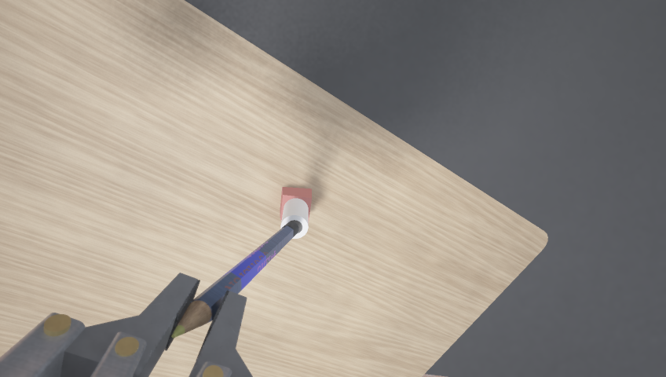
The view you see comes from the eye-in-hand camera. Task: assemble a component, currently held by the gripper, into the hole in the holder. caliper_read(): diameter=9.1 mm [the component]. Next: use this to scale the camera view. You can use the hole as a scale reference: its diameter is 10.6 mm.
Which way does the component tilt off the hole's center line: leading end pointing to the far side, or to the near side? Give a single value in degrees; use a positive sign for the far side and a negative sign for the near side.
16.2

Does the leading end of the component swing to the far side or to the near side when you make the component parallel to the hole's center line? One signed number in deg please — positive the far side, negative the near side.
-16.2

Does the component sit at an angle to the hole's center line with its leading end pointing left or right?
Right

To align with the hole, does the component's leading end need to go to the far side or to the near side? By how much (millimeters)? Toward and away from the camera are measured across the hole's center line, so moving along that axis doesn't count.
1 mm to the far side

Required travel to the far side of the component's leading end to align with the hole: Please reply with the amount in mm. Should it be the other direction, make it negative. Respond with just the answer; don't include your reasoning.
1

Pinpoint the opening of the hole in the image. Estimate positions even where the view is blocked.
(294, 227)

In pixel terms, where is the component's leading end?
(292, 228)

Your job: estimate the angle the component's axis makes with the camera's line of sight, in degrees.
19.6

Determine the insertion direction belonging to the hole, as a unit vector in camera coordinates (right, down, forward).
[-0.05, -0.41, 0.91]

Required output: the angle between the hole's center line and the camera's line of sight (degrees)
30.6

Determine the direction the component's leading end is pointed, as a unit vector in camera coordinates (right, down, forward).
[0.14, -0.12, 0.98]

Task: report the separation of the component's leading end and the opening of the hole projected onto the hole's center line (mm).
3

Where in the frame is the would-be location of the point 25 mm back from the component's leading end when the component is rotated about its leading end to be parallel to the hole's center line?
(290, 250)

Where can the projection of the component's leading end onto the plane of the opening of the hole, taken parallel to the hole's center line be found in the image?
(292, 226)
